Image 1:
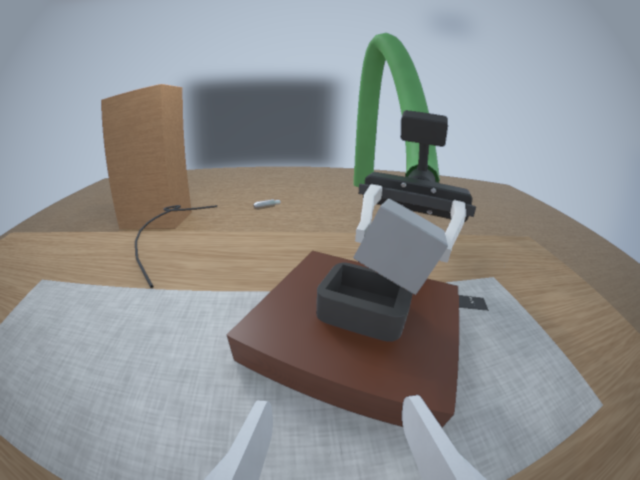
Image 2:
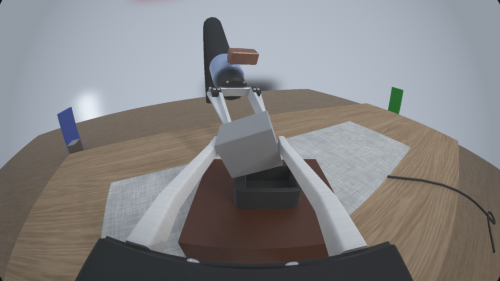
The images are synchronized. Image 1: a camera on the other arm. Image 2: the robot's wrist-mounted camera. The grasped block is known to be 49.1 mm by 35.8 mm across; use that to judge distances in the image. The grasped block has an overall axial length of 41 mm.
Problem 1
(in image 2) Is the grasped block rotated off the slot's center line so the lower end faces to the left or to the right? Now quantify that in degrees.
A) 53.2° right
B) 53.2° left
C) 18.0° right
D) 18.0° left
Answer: C
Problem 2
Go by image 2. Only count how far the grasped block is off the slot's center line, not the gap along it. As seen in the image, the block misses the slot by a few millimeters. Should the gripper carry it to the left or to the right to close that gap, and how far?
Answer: To the right, 14.4 mm
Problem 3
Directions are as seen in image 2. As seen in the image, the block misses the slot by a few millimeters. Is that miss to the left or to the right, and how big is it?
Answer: To the left, 14.4 mm
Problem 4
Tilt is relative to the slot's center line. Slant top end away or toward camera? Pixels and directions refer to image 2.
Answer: away
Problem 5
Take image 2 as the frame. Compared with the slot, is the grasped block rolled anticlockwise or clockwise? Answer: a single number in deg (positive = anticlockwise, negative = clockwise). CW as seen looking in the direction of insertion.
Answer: 0.0
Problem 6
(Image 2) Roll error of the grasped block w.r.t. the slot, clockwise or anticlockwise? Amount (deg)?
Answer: 0.0°
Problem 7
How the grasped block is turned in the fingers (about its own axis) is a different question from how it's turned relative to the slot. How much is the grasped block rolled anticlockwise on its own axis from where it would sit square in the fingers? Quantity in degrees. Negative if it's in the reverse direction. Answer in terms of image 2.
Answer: +1.3
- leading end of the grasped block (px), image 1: [388, 267]
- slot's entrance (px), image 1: [365, 284]
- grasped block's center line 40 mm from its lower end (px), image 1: [415, 220]
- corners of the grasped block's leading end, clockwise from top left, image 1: [365, 244], [416, 274], [413, 294], [353, 258]
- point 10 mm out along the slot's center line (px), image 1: [367, 273]
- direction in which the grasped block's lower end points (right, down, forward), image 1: [-0.38, 0.82, 0.42]
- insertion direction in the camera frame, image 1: [-0.04, 0.90, 0.44]
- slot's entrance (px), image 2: [269, 176]
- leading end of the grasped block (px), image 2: [256, 160]
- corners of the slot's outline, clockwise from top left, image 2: [245, 166], [290, 165], [297, 187], [244, 188]
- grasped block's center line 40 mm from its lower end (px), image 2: [242, 127]
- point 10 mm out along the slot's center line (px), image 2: [270, 168]
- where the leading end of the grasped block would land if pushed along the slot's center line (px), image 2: [256, 176]
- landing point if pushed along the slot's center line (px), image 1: [383, 288]
